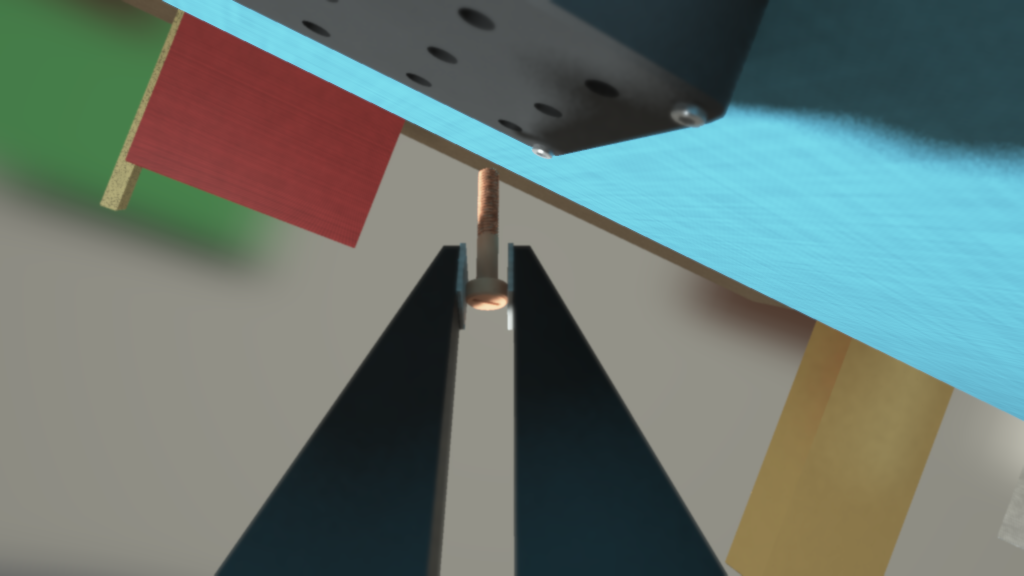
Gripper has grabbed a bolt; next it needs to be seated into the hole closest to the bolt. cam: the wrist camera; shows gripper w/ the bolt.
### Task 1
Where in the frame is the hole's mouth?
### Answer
(510, 125)
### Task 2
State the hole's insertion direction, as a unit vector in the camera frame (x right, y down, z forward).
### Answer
[0.36, -0.93, 0.02]
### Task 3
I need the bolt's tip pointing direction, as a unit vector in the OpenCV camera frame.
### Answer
[0.00, -0.91, 0.41]
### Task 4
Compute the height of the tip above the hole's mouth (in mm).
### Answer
12.7 mm
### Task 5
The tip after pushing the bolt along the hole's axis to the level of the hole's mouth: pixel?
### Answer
(508, 124)
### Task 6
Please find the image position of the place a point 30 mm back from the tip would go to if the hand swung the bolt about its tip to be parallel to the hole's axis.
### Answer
(443, 289)
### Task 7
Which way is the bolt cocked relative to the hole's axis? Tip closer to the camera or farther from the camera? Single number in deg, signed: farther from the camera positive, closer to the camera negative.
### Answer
27
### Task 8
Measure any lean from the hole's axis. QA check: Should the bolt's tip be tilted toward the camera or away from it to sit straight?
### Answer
The tip should be tilted 27° toward the camera.
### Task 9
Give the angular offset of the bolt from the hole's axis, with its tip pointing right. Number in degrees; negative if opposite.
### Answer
-17
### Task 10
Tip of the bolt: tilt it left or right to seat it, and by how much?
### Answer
Right by 17°
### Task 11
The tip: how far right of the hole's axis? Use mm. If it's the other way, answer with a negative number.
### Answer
-0.6
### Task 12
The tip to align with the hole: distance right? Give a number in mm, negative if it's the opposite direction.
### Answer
0.6
